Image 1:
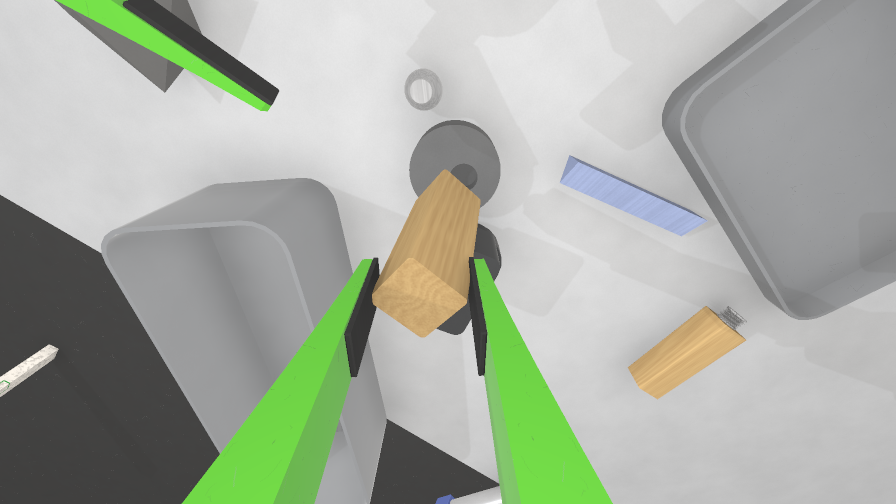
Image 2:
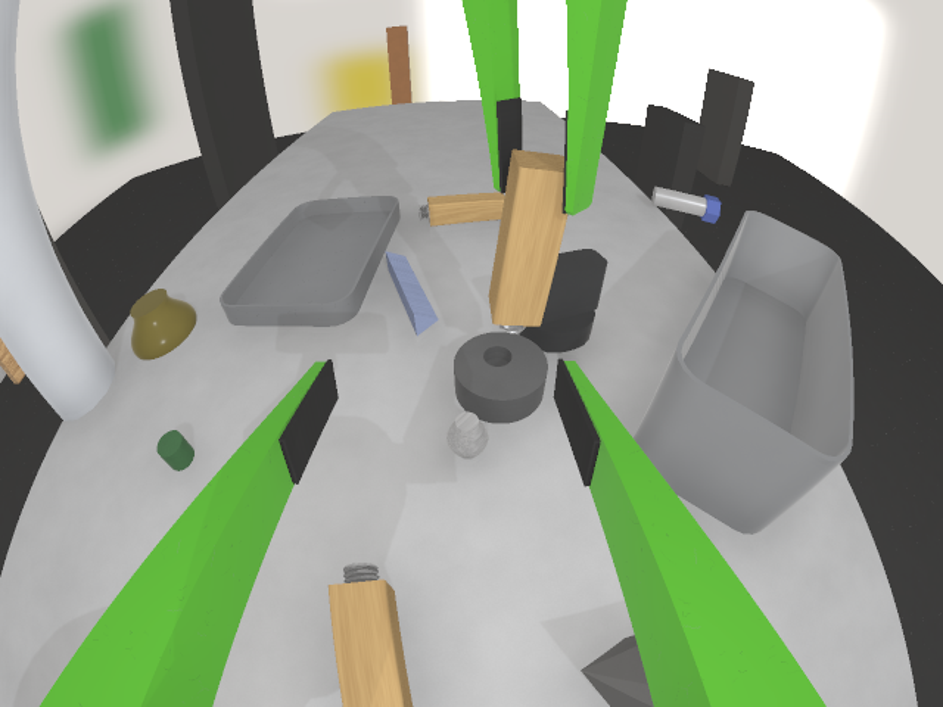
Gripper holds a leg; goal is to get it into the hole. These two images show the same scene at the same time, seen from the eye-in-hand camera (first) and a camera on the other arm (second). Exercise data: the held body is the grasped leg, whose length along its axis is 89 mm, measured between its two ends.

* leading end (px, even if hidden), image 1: (449, 194)
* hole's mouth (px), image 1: (463, 177)
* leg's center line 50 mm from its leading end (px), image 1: (435, 239)
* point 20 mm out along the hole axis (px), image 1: (463, 187)
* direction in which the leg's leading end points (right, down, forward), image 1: [0.12, -0.51, 0.85]
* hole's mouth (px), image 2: (497, 356)
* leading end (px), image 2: (510, 324)
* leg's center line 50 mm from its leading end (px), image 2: (527, 242)
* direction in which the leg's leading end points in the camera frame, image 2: [-0.09, 0.69, 0.72]
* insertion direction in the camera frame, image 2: [0.01, 0.71, 0.70]
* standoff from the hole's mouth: 28.5 mm
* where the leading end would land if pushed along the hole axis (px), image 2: (508, 361)
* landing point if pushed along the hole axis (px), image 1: (451, 179)
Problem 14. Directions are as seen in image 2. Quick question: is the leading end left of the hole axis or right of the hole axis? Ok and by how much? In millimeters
right, 6.3 mm
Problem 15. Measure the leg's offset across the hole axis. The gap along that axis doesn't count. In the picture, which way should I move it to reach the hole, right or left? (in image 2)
left
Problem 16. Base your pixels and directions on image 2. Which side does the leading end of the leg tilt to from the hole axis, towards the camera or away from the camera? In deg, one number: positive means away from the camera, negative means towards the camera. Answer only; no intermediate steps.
1
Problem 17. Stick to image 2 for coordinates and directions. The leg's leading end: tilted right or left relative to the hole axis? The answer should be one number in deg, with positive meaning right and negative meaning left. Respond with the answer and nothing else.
-6
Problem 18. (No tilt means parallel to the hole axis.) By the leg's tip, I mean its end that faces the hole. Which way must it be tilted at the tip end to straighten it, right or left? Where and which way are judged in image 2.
right
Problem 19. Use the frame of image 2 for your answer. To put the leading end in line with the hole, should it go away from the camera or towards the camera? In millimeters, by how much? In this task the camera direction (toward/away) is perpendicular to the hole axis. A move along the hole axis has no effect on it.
away, 4.0 mm
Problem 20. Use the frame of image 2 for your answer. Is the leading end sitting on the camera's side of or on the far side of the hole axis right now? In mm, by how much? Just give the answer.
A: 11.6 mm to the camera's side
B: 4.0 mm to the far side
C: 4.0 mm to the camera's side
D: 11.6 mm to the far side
C
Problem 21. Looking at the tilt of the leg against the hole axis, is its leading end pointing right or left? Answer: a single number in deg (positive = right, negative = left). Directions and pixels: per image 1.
5
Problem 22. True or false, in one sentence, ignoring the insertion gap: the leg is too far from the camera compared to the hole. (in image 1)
True, it is too far from the camera.
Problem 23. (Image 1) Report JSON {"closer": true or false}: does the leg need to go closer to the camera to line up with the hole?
{"closer": true}
